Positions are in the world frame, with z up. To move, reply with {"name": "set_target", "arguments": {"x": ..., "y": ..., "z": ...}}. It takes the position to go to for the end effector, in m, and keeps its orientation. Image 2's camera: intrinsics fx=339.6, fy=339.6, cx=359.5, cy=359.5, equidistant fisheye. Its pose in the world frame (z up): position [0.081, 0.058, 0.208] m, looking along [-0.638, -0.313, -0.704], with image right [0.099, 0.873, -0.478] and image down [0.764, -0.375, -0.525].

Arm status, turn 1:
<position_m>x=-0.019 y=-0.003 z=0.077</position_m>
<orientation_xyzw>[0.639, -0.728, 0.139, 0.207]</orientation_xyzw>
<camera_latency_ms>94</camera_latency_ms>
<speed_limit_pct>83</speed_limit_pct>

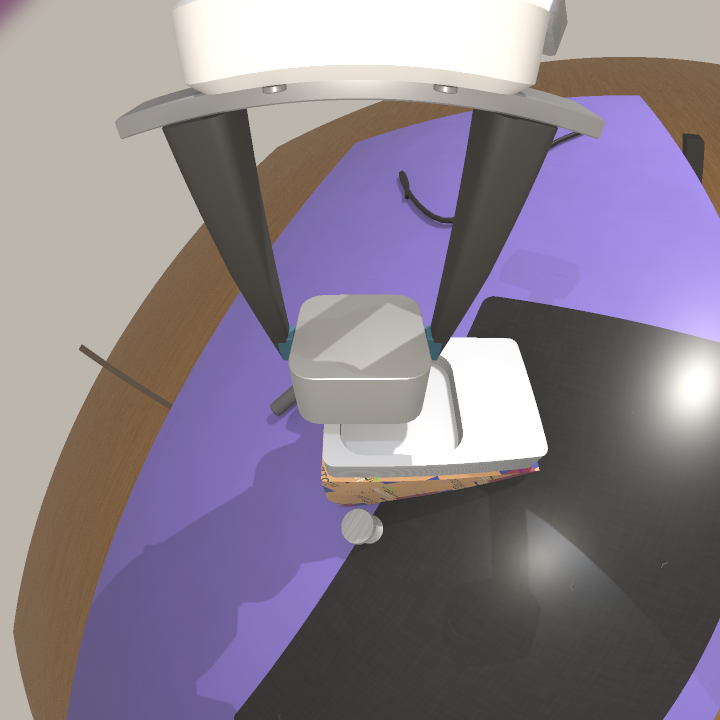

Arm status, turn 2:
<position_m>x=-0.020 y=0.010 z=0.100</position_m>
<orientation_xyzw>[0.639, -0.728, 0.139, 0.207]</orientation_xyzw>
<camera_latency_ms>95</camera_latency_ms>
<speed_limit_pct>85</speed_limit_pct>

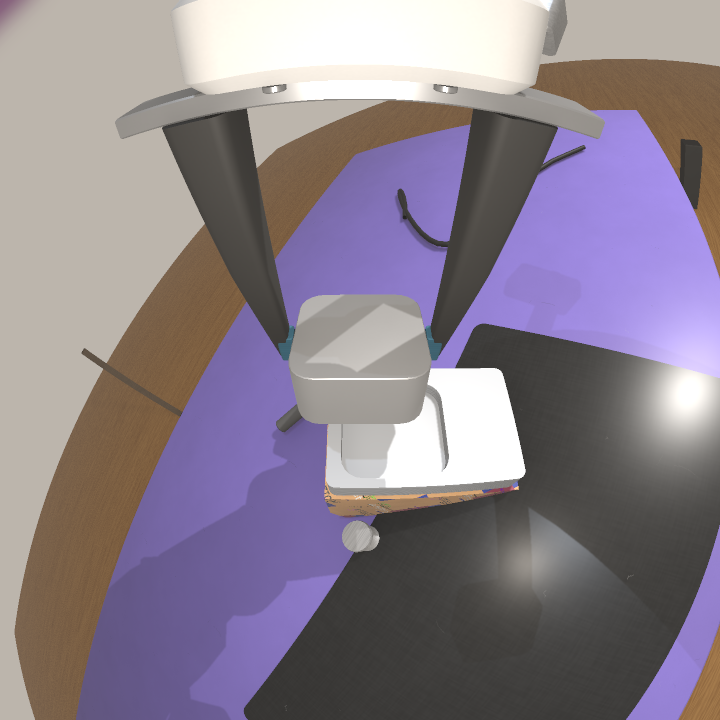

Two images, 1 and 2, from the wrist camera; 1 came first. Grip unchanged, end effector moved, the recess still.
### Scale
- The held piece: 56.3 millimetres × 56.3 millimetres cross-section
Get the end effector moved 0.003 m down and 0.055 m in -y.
{"name": "set_target", "arguments": {"x": -0.020, "y": -0.045, "z": 0.097}}
